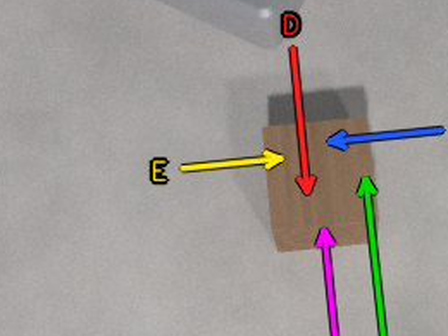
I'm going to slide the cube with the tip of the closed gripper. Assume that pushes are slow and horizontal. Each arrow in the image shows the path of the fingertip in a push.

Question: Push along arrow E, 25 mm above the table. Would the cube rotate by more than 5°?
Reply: Yes.
